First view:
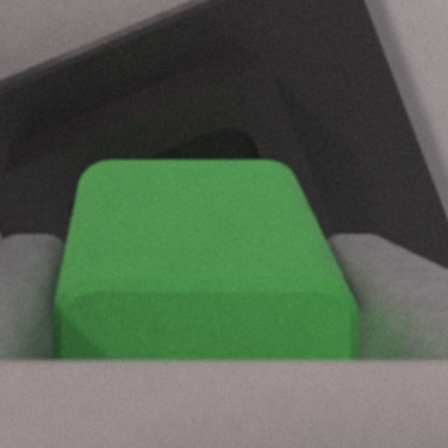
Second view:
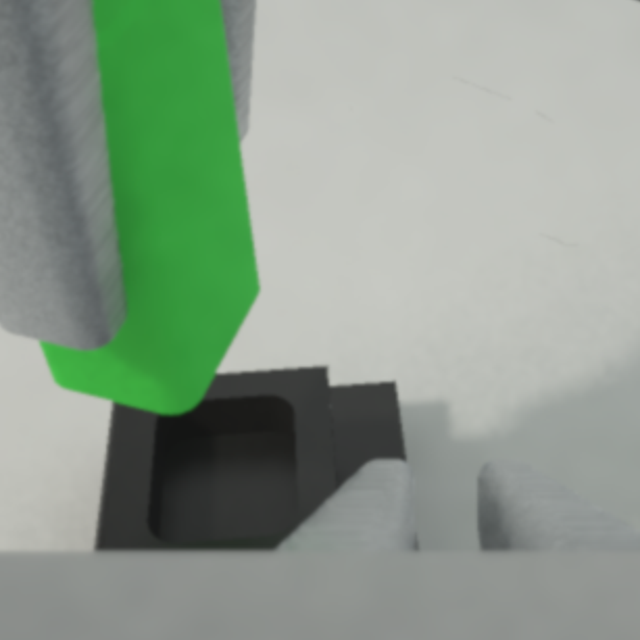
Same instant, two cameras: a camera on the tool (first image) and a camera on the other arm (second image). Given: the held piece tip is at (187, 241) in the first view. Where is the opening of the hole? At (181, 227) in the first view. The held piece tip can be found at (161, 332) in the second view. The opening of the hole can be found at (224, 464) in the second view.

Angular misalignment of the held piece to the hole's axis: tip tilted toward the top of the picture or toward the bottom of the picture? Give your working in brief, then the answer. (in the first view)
Tip at (187, 241)
30 mm back along its center line: (197, 327)
If it were straight, that would be at (218, 318)
The difference has a component of 9.3 px toward the bottom of the picture
At about 10.82 px/mm, that's 9.3 / 10.82 = 0.9 mm
Its tail end leans asin(0.9 / 30) = 2° that way, so its tip points toward the top of the picture
So: up
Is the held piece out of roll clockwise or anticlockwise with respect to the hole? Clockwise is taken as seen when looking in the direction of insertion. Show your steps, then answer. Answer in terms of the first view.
Across its tip, its midline runs from (86, 241) to (289, 241)
Matched to the hole, that would run from (94, 278) to (282, 203)
So it's rolled about 22° clockwise
So: clockwise
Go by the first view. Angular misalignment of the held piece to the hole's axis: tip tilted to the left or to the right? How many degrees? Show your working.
Tip at (187, 241)
30 mm back along its center line: (197, 327)
If it were straight, that would be at (218, 318)
The difference has a component of 20.3 px to the left
At about 11.17 px/mm, that's 20.3 / 11.17 = 1.8 mm
Its tail end leans asin(1.8 / 30) = 3° that way, so its tip points to the right
So: 3° right
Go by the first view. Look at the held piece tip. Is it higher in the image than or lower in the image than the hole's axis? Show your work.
Tip at (187, 241), hole at (181, 227)
Gap along the axis ≈ 25.0 mm
Pushed straight in, it lands at (169, 196)
Its miss has a component of 31.1 px toward the top of the picture
Scale that way ≈ 7.69 px/mm
Offset = 31.1 / 7.69 = 4.0 mm
So: higher
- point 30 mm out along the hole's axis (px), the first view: (205, 288)
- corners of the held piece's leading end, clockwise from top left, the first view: (85, 166), (290, 166), (287, 314), (86, 314)
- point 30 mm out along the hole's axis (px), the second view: (191, 299)
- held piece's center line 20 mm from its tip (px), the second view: (128, 201)
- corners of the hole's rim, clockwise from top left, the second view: (157, 403), (293, 392), (299, 532), (145, 545)
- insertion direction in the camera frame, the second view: [0.00, 0.68, 0.73]
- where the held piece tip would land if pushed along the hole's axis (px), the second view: (192, 466)
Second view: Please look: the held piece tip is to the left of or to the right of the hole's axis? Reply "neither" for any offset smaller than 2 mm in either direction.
left
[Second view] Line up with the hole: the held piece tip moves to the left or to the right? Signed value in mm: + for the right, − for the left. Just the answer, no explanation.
4.2
